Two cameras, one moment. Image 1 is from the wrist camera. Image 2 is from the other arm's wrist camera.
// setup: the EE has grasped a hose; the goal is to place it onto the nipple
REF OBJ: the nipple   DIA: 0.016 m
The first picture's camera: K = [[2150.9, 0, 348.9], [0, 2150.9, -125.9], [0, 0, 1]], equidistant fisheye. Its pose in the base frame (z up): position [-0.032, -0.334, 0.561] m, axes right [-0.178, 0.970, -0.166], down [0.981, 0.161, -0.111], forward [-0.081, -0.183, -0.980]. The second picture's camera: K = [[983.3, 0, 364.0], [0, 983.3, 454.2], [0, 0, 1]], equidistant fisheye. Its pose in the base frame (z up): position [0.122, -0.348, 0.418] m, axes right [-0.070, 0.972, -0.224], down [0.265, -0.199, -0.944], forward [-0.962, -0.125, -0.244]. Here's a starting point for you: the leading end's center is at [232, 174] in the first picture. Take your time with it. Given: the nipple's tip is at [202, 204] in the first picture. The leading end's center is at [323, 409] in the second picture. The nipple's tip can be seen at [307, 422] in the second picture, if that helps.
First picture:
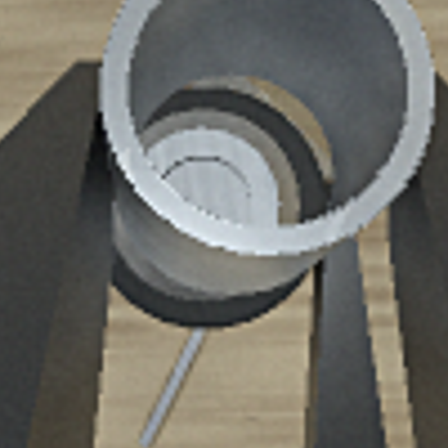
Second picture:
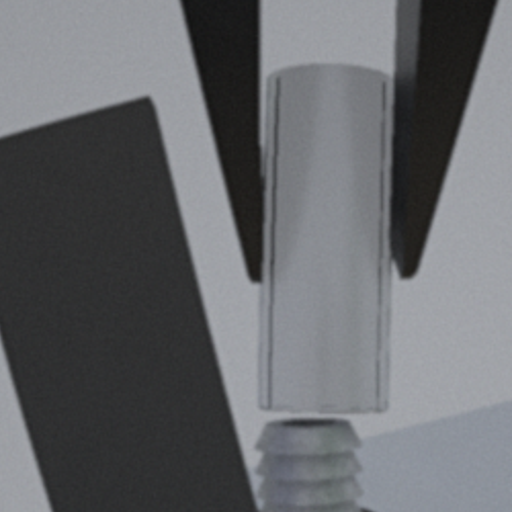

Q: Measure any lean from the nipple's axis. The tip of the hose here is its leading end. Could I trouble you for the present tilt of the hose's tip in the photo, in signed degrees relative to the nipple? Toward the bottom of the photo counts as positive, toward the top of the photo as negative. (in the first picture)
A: +4.0°
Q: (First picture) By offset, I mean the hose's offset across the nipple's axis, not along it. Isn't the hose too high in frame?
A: Yes
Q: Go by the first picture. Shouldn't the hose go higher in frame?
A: No
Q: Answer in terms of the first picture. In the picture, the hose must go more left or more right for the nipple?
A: More left
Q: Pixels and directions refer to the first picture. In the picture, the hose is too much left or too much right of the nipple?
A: Too much right
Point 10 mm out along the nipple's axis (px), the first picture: [200, 202]
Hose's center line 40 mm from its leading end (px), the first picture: [259, 109]
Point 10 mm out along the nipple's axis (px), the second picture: [306, 354]
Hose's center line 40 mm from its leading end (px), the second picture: [329, 144]
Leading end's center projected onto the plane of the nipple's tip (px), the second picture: [323, 420]
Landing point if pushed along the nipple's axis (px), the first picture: [232, 175]
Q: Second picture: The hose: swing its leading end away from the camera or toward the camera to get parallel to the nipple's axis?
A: Away
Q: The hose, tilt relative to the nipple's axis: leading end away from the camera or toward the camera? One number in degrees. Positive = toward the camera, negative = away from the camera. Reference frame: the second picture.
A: 4.1
